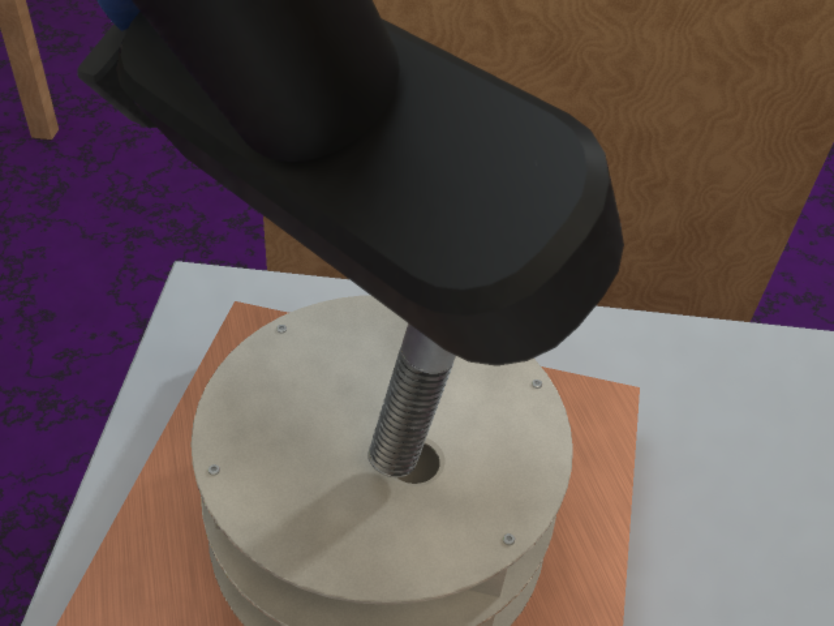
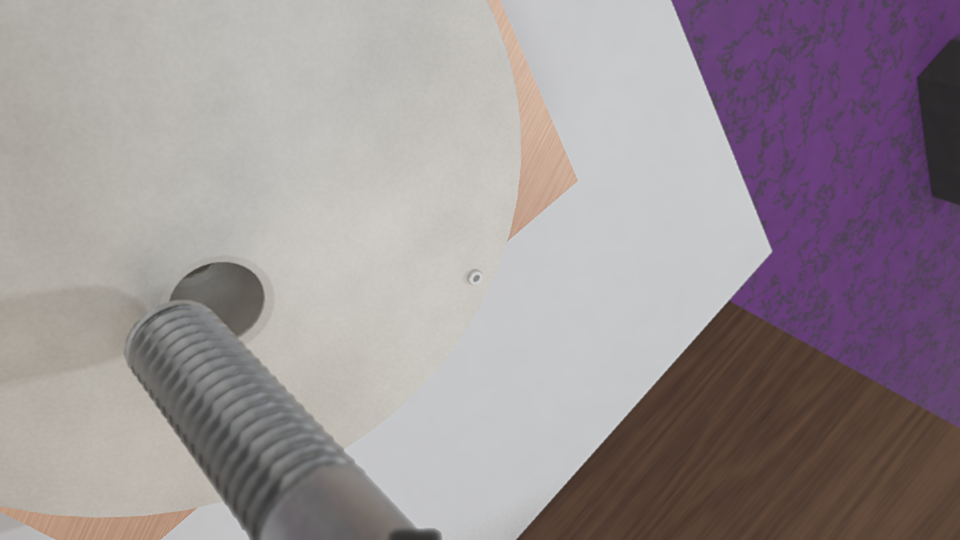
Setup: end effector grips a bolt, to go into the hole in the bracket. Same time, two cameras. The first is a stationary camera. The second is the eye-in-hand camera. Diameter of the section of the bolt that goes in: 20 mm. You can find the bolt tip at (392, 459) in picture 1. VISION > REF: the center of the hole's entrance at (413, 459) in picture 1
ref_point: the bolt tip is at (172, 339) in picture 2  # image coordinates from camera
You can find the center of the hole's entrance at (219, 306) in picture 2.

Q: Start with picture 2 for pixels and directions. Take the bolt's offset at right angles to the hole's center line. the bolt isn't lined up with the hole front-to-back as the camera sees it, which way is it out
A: forward, toward the camera
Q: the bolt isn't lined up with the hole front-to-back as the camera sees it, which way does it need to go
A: back, away from the camera
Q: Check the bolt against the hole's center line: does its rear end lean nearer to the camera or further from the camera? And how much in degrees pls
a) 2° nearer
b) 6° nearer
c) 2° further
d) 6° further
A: d
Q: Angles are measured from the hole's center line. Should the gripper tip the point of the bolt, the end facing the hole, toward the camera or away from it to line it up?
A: Away from it
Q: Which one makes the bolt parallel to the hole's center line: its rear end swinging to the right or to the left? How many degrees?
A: 9° left
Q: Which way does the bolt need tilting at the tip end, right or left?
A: Right
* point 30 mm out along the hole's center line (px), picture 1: (418, 413)
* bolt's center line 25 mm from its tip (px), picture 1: (406, 416)
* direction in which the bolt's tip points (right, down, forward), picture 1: [-0.24, 0.74, 0.63]
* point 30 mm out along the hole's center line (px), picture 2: (257, 374)
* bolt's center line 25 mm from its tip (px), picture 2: (225, 404)
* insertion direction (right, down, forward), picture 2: [-0.53, -0.41, 0.74]
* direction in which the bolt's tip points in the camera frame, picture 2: [-0.67, -0.42, 0.61]
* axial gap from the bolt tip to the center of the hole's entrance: 11.0 mm
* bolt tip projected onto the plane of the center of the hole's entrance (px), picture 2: (162, 315)
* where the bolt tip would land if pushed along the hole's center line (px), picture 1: (390, 475)
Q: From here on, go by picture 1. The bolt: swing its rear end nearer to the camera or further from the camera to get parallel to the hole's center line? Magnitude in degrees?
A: 5° nearer
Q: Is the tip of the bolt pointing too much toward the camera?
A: Yes
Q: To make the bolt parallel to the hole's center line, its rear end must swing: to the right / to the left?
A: left
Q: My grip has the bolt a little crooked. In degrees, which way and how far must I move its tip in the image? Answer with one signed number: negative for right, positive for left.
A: -10°
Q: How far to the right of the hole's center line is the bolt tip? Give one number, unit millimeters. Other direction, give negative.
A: -8.7
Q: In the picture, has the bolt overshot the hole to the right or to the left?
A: It has overshot to the left.
